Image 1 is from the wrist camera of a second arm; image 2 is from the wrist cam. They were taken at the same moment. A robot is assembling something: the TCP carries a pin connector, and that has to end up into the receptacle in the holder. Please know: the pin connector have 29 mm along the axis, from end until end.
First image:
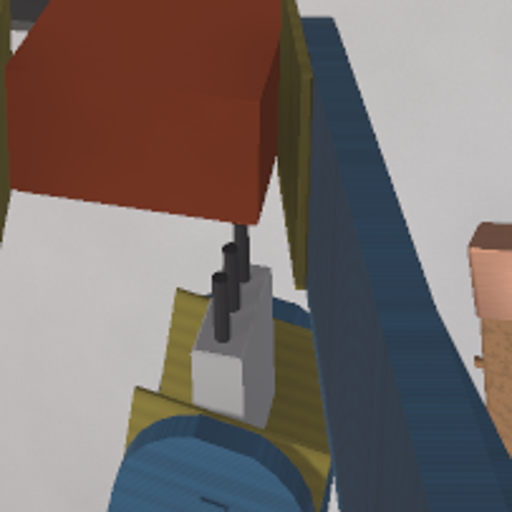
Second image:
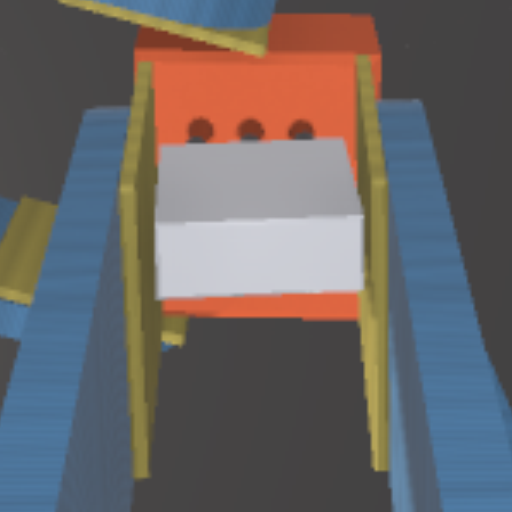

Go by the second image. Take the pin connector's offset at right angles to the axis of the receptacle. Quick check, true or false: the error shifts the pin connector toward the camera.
True
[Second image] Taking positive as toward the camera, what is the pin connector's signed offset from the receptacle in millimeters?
+3.0 mm
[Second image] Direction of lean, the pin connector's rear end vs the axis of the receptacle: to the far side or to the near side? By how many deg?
2 degrees to the near side
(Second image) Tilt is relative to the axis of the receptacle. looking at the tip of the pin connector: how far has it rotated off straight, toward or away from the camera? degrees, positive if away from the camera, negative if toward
+2°
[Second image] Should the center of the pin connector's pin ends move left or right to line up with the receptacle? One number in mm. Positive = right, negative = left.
0.1
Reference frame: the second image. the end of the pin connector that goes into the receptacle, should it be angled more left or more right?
right
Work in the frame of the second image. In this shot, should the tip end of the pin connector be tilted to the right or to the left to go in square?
It should be tilted to the right.
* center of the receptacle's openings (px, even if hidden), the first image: [206, 158]
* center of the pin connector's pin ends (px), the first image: [230, 248]
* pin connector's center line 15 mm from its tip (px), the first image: [234, 349]
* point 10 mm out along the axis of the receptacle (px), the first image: [206, 230]
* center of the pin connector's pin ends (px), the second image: [250, 144]
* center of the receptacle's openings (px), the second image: [251, 132]
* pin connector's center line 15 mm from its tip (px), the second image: [255, 198]
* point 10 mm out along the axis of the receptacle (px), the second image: [251, 167]
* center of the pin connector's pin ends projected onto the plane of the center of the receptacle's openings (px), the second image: [250, 104]
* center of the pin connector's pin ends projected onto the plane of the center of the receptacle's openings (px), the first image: [231, 162]
